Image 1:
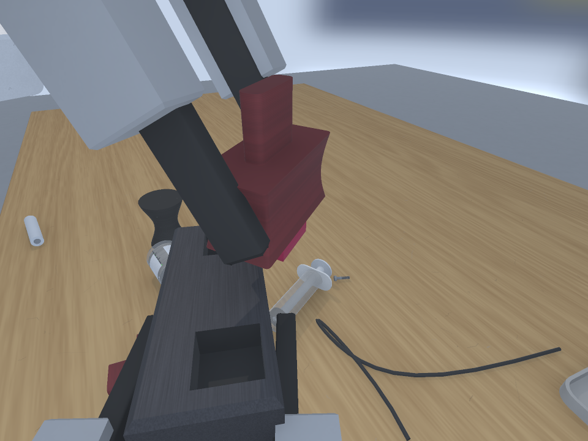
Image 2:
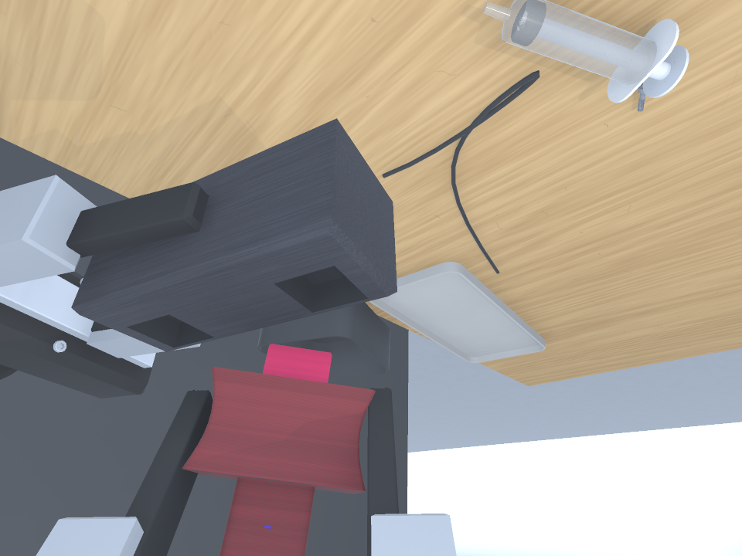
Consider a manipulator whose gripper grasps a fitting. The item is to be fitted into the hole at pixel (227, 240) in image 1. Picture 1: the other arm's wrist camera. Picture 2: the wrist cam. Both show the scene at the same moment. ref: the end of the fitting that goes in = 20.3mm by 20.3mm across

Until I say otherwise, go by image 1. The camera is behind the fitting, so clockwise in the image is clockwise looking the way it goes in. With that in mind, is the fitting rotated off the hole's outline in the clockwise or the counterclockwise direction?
It's rotated off in the clockwise direction.
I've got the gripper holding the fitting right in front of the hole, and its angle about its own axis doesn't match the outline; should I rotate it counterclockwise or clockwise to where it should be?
Rotate it 36° counterclockwise.
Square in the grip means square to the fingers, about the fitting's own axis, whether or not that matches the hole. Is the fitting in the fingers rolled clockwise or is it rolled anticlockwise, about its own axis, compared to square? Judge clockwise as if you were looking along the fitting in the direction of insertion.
clockwise
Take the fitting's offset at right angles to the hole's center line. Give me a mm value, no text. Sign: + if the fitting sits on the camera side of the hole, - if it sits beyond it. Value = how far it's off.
20
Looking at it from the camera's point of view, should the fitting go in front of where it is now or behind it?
behind
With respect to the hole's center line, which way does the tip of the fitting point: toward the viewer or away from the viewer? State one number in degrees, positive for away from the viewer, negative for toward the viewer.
7
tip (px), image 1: (272, 239)
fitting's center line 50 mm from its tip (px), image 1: (268, 117)
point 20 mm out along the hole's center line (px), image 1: (222, 201)
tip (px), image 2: (300, 357)
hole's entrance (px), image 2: (322, 291)
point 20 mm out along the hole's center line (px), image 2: (318, 353)
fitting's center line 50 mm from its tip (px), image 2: (268, 525)
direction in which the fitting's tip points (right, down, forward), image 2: [0.10, -0.87, 0.49]
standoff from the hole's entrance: 11 mm
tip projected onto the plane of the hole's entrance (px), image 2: (303, 328)
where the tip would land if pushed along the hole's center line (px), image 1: (273, 261)
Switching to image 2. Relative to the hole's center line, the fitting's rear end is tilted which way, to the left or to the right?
left
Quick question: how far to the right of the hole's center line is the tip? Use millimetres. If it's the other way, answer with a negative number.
-5
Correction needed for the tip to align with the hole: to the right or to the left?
right
